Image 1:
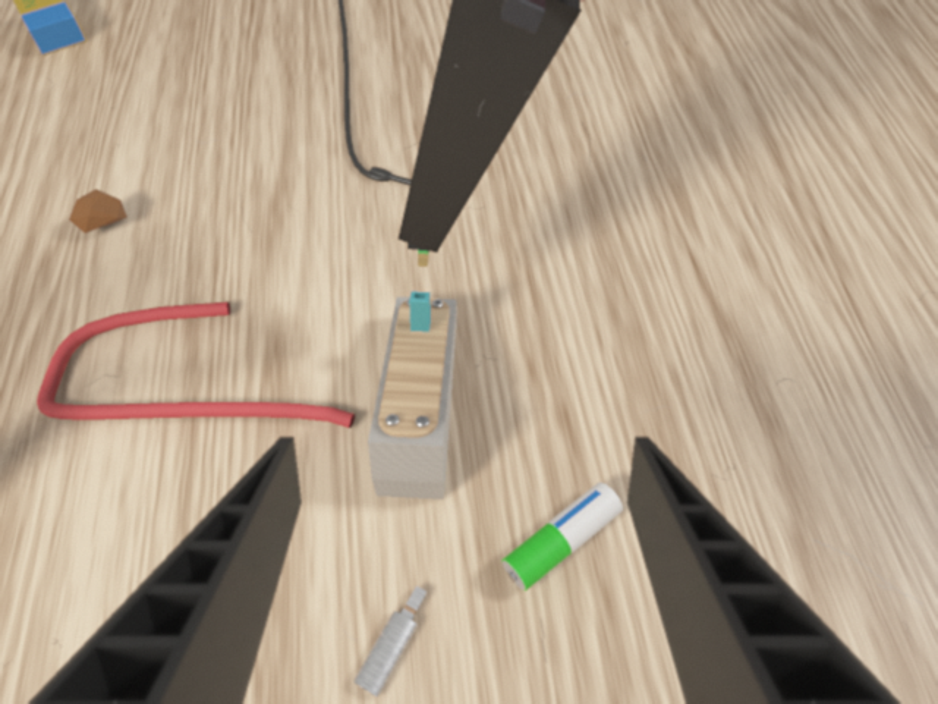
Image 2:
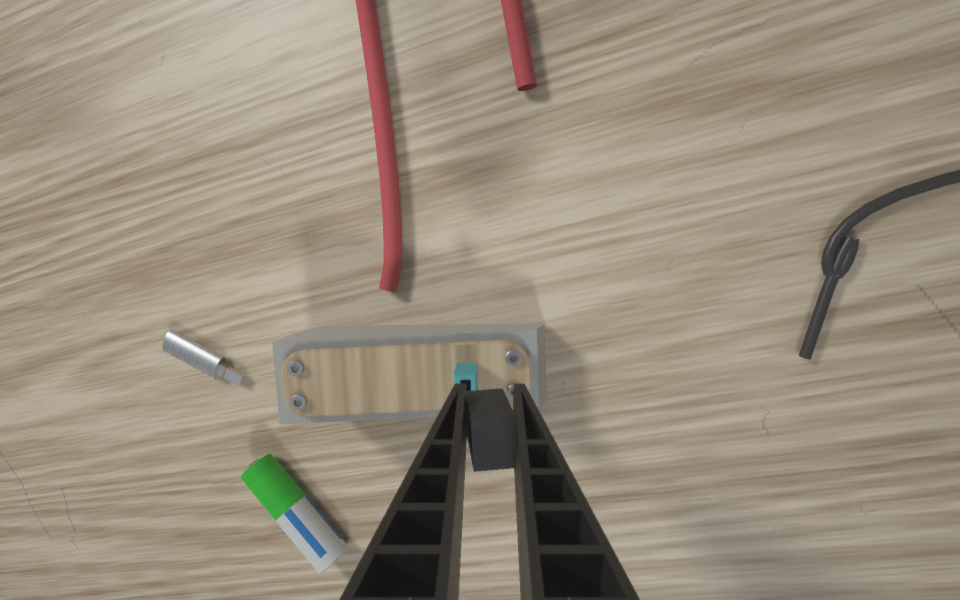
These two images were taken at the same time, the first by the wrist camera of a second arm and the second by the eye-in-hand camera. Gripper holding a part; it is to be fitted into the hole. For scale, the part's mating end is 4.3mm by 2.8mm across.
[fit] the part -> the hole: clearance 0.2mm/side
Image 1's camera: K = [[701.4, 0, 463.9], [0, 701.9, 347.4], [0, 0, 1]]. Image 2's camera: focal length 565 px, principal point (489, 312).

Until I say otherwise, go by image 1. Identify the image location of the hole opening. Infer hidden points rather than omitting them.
(419, 295)
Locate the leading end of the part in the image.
(422, 265)
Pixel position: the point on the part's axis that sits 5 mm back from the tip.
(423, 254)
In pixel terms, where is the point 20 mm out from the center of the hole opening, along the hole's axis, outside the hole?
(418, 255)
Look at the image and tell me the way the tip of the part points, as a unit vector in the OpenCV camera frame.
[-0.08, 0.80, 0.60]
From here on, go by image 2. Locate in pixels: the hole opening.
(465, 387)
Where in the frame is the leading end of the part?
(481, 400)
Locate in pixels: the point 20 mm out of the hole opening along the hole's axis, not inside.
(463, 405)
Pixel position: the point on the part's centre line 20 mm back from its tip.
(489, 426)
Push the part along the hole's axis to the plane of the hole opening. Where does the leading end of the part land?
(481, 390)
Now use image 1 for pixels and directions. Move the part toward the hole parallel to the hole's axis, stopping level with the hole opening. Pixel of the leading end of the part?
(423, 289)
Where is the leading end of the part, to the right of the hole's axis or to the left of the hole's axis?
right
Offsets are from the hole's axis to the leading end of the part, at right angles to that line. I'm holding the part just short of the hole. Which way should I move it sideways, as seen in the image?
Left.
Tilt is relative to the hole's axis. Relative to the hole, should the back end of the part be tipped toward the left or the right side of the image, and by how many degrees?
Toward the left side, 4 degrees
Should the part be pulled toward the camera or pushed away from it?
pulled
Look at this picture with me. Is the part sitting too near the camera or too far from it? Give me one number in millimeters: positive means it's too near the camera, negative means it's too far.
-4.4 mm
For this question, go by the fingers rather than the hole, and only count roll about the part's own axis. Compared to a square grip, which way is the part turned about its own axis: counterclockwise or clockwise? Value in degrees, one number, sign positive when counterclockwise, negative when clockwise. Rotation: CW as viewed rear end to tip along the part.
2
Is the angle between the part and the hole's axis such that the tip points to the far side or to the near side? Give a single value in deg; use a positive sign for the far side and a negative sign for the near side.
-5
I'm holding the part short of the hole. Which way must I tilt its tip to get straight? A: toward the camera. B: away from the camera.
B
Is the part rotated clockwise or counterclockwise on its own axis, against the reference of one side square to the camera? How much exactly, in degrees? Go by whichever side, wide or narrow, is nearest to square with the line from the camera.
Unclear from this view: somewhere between 40° clockwise and 13° counterclockwise. I'd look again from closer, or from another side.
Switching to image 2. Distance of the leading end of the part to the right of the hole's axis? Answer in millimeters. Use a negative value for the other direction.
4.6
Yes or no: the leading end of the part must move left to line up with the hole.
yes
